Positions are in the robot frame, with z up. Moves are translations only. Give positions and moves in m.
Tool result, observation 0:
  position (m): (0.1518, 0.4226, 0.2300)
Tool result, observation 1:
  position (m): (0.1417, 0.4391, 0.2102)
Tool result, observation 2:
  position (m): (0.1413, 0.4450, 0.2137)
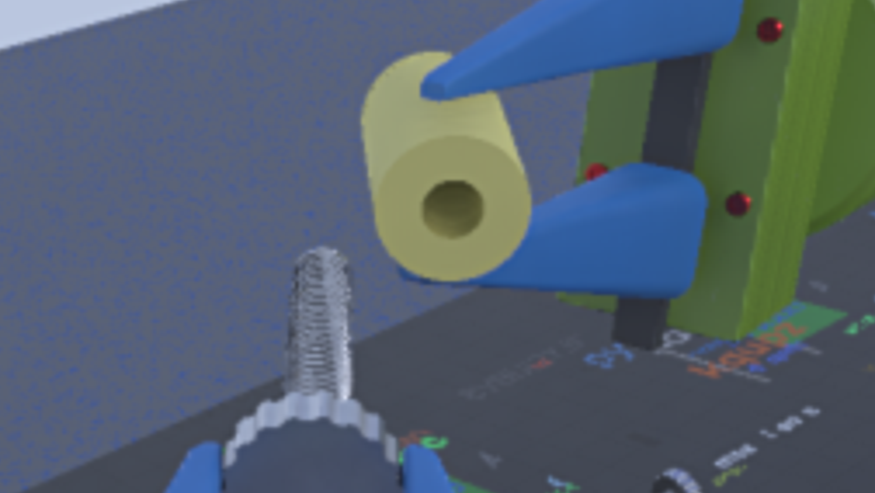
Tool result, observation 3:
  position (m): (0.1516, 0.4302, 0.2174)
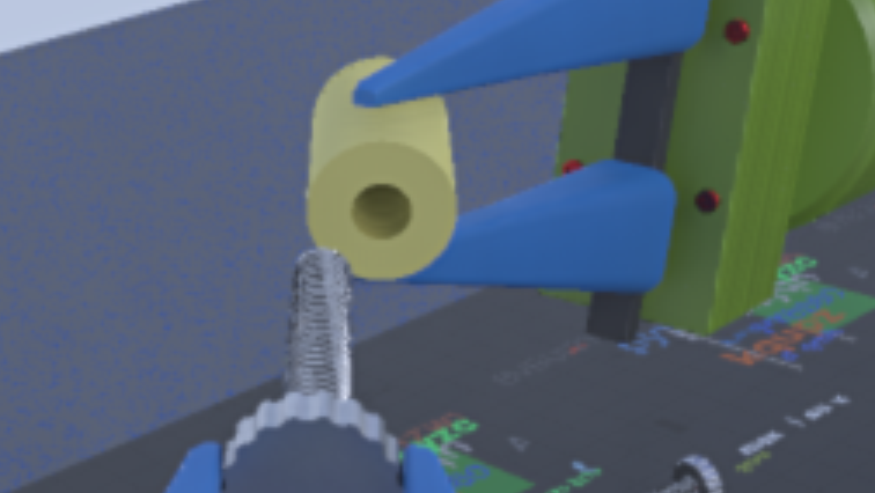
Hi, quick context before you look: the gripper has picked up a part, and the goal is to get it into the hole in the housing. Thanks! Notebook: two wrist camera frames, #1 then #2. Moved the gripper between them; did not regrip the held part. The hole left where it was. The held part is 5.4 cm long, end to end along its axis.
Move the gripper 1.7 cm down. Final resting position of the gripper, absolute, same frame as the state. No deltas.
(0.1516, 0.4302, 0.2004)
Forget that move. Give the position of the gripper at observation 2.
(0.1413, 0.4450, 0.2137)
